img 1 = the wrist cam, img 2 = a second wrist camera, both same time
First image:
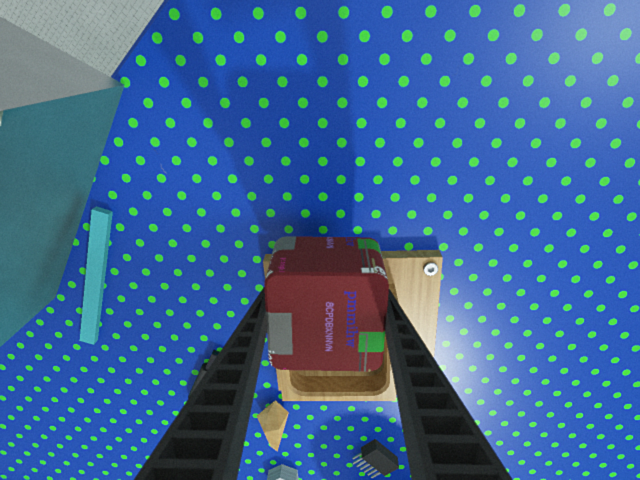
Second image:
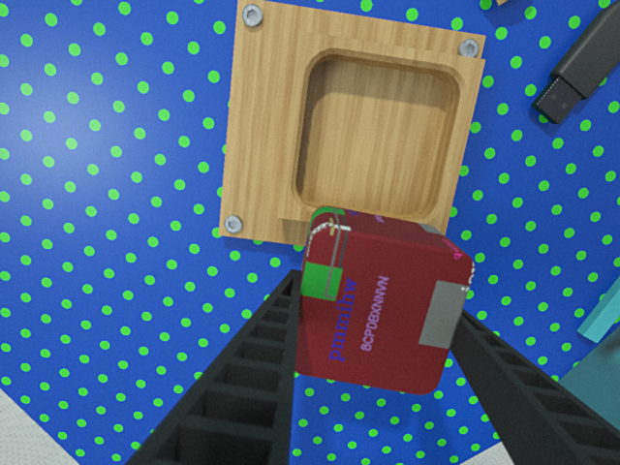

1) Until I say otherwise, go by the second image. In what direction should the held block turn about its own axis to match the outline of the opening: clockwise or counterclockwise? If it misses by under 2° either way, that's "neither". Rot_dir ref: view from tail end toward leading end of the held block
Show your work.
Across its leading end, its midline runs from (304, 265) to (423, 287)
Matched to the opening, that would run from (303, 268) to (424, 284)
So it's rolled about 3° clockwise
Answer: Counterclockwise

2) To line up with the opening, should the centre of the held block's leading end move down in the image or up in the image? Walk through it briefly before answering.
Leading end at (364, 276), opening at (376, 142)
Gap along the axis ≈ 4.5 mm
Pushed straight in, it lands at (362, 271)
Its miss has a component of 129.5 px down in the image
Scale that way ≈ 2.93 px/mm
Offset = 129.5 / 2.93 = 44.2 mm
Answer: Up

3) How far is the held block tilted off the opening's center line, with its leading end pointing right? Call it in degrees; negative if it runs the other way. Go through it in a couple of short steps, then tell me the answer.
Leading end at (364, 276)
30 mm back along its center line: (377, 314)
If it were straight, that would be at (380, 314)
The difference has a component of 3.0 px left
At about 3.69 px/mm, that's 3.0 / 3.69 = 0.8 mm
Its tail end leans asin(0.8 / 30) = 2° that way, so its leading end points right
Answer: 2

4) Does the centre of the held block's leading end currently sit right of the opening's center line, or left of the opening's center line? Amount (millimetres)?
Left, 3.1 mm
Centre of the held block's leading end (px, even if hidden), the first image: (326, 282)
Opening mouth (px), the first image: (336, 356)
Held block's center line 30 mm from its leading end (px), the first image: (326, 323)
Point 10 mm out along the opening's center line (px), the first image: (336, 370)
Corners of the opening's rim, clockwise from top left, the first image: (282, 315), (388, 313), (386, 393), (291, 394)
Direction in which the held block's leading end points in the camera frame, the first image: [0.02, -0.43, 0.90]
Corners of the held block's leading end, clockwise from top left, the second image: (316, 205), (440, 229), (408, 340), (293, 320)
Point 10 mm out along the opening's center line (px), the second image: (382, 143)
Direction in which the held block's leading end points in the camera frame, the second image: [0.01, -0.27, 0.96]
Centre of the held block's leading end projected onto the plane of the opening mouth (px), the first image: (326, 276)
